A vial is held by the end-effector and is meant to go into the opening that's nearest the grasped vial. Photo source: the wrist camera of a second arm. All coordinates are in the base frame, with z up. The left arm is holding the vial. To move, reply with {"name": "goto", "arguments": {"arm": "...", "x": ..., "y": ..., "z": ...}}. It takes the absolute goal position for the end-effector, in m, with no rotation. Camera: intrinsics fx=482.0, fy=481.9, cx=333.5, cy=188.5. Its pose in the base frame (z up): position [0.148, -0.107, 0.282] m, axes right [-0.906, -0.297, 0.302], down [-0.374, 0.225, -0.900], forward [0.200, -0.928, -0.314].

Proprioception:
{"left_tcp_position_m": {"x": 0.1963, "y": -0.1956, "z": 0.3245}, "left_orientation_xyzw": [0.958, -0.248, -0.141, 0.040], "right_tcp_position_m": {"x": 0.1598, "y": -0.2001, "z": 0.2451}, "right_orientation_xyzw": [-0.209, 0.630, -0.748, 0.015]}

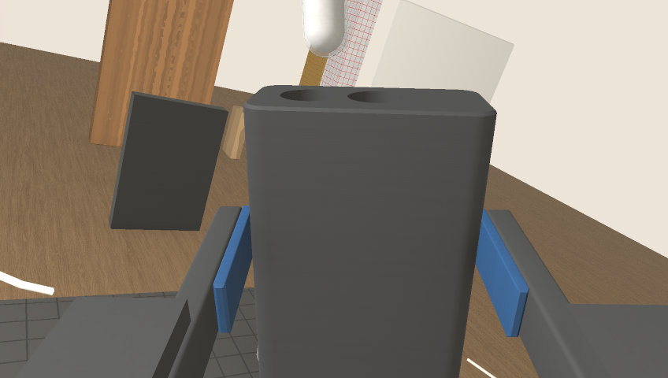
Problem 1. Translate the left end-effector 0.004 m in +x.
{"name": "goto", "arguments": {"arm": "left", "x": 0.2003, "y": -0.1956, "z": 0.3245}}
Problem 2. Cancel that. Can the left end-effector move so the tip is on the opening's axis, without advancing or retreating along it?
{"name": "goto", "arguments": {"arm": "left", "x": 0.2004, "y": -0.1971, "z": 0.3236}}
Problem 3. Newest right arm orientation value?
[-0.209, 0.630, -0.748, 0.015]
